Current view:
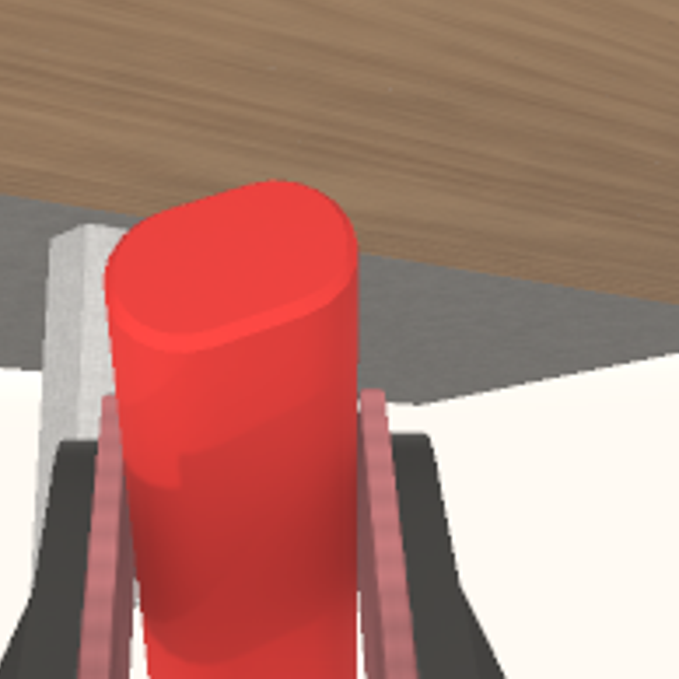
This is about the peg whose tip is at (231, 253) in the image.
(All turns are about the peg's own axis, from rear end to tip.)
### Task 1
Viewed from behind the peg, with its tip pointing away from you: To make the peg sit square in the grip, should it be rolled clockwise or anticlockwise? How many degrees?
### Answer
anticlockwise, 19 degrees
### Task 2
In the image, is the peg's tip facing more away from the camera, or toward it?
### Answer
toward
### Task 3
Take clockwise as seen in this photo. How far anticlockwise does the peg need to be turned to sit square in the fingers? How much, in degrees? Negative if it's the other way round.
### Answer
-19
